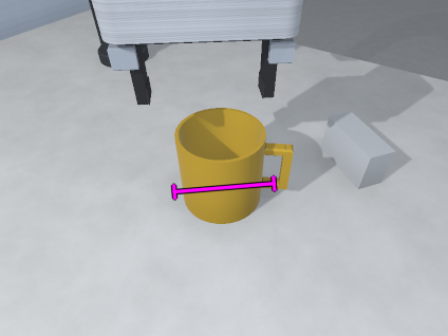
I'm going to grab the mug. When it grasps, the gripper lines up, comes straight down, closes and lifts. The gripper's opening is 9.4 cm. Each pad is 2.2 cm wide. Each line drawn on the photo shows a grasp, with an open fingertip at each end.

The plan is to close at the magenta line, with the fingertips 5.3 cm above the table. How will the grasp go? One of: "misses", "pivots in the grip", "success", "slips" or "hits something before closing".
slips
